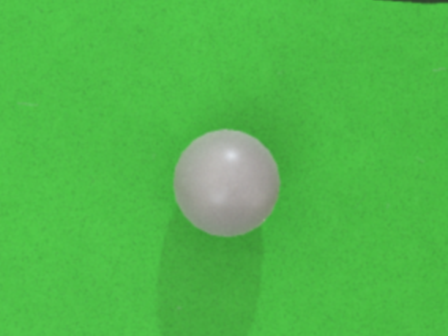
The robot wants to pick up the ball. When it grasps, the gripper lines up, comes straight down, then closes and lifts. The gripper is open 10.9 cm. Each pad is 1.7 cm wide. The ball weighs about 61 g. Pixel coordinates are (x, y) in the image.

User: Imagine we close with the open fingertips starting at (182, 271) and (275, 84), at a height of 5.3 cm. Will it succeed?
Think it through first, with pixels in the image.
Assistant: Way in: clear.
The fingers overlap it by 0.5 cm from their tips.
They meet a corner or a slope.
That's too steep for friction to hold.
Answer: No
